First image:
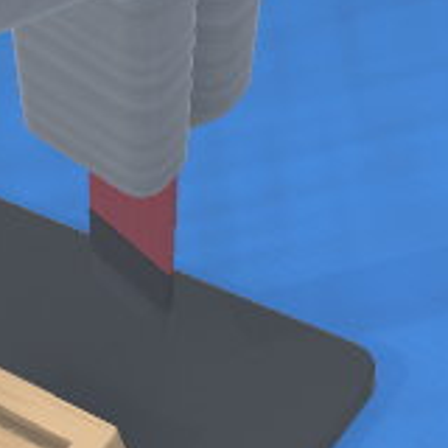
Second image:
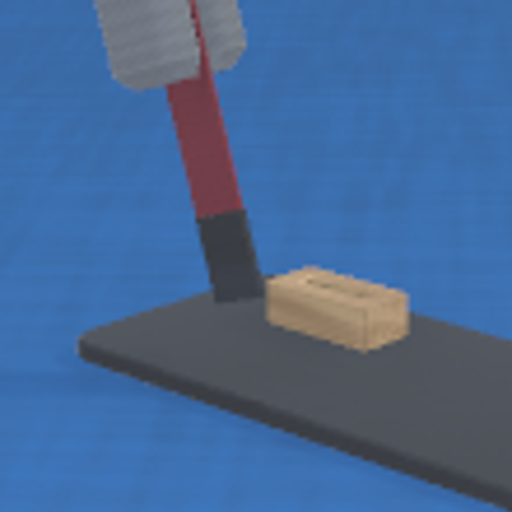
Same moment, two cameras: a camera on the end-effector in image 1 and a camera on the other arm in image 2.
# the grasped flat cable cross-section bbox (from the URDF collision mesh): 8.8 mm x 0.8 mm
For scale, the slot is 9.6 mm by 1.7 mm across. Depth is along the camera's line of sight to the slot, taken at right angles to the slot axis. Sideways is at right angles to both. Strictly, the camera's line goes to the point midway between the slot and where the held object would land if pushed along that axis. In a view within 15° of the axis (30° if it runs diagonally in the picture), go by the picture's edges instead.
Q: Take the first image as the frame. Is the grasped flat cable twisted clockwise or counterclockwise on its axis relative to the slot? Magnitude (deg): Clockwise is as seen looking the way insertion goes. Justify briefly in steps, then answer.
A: Across its tip, its midline runs from [96, 271] to [168, 335]
Matched to the slot, that would run from [91, 276] to [172, 330]
So it's rolled about 8° clockwise
So: Clockwise, 8°
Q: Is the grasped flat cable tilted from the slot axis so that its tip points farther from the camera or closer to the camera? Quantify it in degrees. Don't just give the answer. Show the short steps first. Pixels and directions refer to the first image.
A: Tip at [131, 303]
10 mm back along its center line: [131, 239]
If it were straight, that would be at [99, 219]
The difference has a component of 25.8 px closer to the camera
At about 8.83 px/mm, that's 25.8 / 8.83 = 2.9 mm
Its back end leans asin(2.9 / 10) = 17° that way, so its tip points farther from the camera
So: Farther, 17°
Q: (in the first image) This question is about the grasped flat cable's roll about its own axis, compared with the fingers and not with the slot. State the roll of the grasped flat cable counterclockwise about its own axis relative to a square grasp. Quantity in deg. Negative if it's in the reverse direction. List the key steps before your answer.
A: Across its tip, its midline runs from [96, 271] to [168, 335]
Square in the fingers, that would run from [91, 276] to [172, 330]
So it's rolled about 8° clockwise
So: -8
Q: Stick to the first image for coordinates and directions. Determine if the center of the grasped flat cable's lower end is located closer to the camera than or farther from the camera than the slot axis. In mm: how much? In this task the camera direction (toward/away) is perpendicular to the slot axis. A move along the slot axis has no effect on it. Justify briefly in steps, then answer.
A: The first image: tip at [131, 303], slot at [24, 426]
The second image: tip at [240, 300], slot at [336, 287]
Let g be the gap along the axis, d the offset away from the first image's camera, and s the offset to the right in the first image
s ≈ 13.0 mm
In the first image it looks 4.7 mm out along the axis: 0.66 g + 0.75 d - 0.07 s = 4.7
In the second image it looks -1.5 mm out along the axis: 0.95 g - 0.3 d - 0.09 s = -1.5
Solving: g = 1.6 mm, d = 6.1 mm
So: Farther, 6.1 mm
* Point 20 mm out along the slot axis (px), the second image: [337, 118]
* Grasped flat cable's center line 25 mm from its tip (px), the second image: [188, 82]
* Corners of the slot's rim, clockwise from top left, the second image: [301, 280], [310, 277], [372, 294], [363, 297]
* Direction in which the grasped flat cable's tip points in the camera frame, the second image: [0.24, 0.97, 0.10]
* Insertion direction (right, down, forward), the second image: [0.04, 0.93, 0.37]
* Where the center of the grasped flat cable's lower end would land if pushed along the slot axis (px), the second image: [240, 313]
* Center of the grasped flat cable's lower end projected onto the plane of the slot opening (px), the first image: [136, 315]
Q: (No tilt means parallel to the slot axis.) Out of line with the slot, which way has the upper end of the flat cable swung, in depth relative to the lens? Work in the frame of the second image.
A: Away from the lens
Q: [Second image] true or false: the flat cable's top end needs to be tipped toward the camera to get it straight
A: true
